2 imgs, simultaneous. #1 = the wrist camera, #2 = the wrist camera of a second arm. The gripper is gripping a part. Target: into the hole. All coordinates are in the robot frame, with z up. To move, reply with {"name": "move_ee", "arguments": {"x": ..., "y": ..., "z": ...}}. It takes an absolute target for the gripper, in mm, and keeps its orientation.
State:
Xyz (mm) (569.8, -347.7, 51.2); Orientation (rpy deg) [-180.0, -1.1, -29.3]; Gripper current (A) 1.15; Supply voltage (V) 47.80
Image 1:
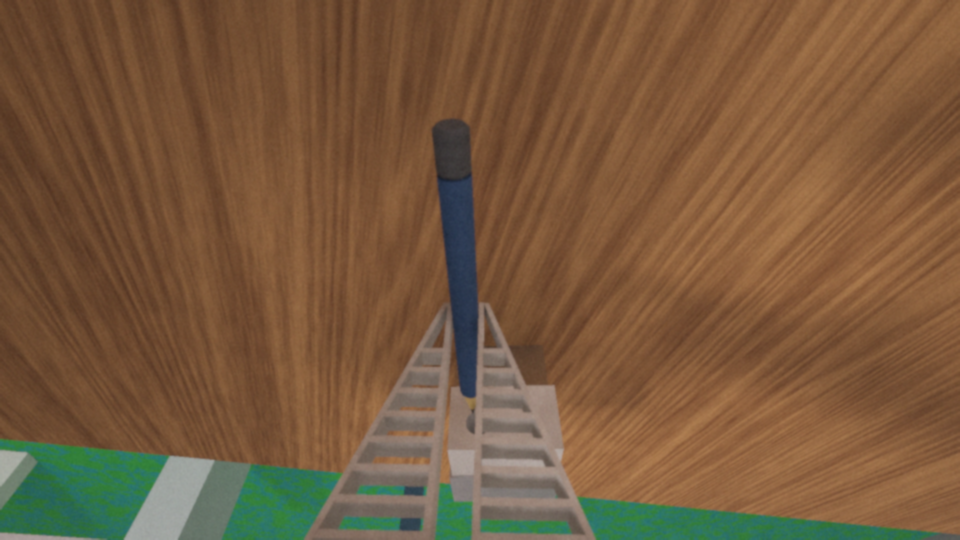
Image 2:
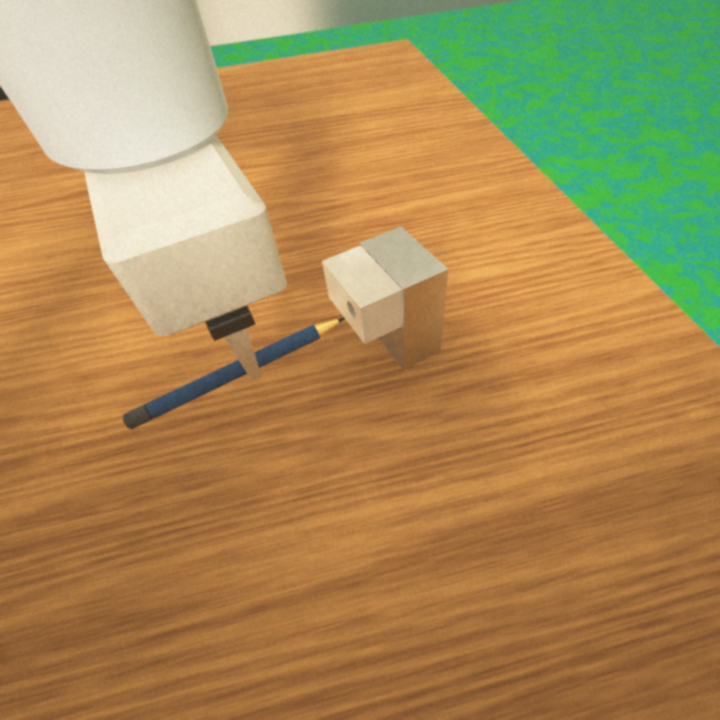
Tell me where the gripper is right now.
(569.8, -347.7, 51.2)
